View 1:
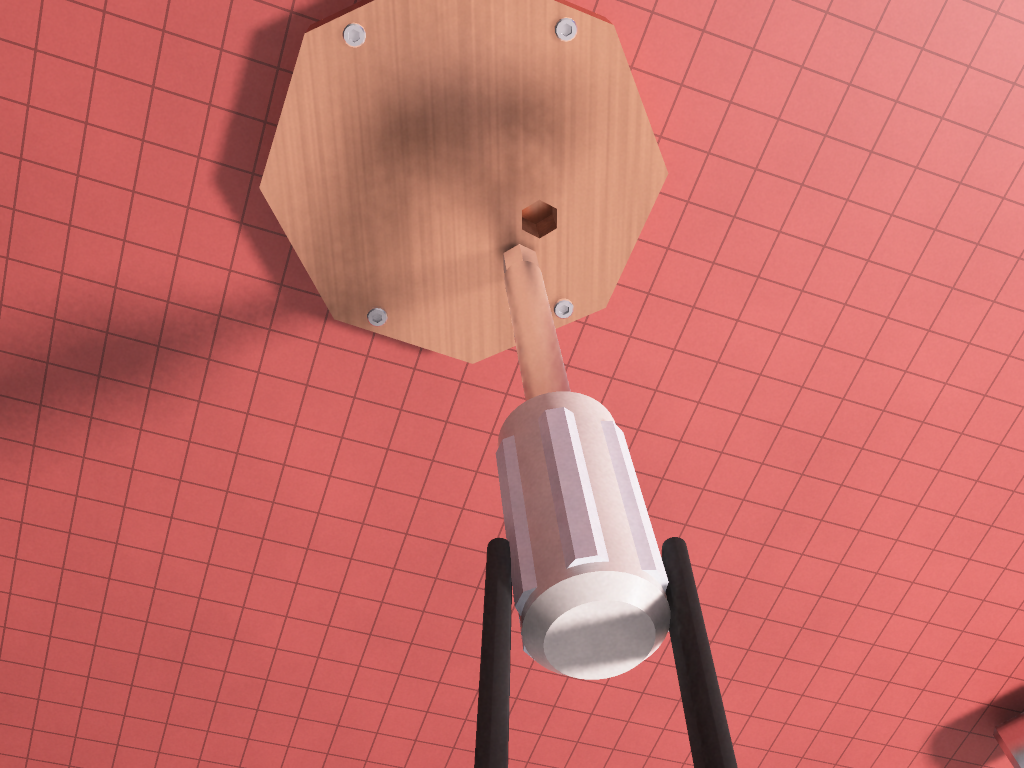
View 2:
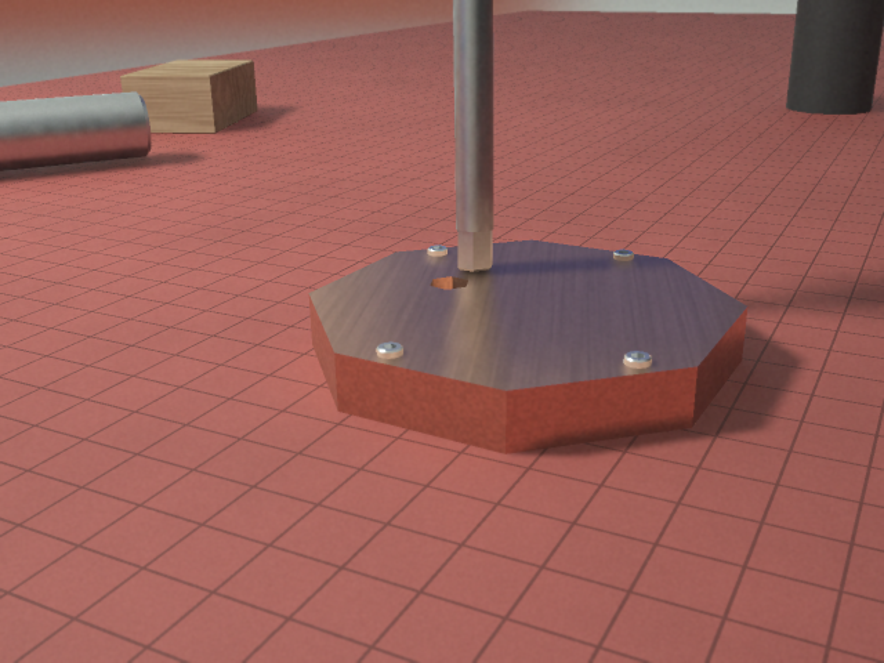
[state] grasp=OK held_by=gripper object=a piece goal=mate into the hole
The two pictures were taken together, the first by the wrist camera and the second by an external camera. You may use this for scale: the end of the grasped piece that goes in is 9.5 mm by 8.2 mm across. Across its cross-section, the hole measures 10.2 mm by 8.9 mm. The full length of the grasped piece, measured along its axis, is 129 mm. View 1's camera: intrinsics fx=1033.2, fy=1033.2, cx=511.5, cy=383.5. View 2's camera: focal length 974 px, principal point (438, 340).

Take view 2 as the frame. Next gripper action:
Tilt the piece's rear end 6° towards the camera, pivoting on its tip. Shift the piece 6 mm left and 10 mm towards the camera. Then slide it straight in.
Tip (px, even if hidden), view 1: (519, 259)
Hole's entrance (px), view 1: (539, 219)
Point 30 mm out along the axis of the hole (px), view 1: (552, 261)
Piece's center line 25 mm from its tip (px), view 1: (529, 307)
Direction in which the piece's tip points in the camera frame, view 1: [-0.09, -0.55, 0.83]
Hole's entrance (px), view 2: (449, 282)
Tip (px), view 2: (475, 268)
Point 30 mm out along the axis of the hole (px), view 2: (447, 159)
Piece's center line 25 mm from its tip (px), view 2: (474, 167)
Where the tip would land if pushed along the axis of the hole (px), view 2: (475, 270)
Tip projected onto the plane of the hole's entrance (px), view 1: (519, 259)
